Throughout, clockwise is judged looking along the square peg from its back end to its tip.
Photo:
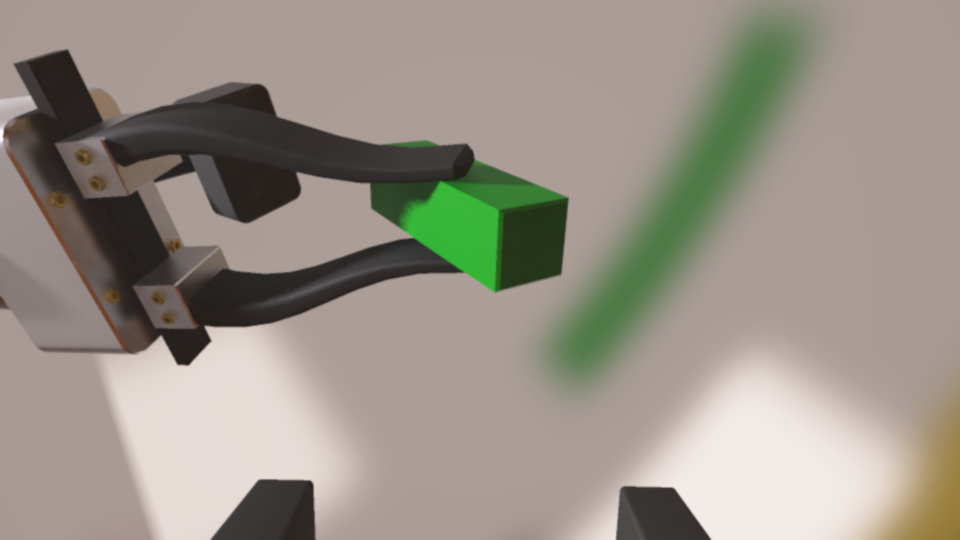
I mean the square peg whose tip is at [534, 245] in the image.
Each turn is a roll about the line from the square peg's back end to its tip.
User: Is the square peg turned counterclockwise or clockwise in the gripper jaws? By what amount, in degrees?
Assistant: counterclockwise, 13.1°
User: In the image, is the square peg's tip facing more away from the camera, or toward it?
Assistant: toward
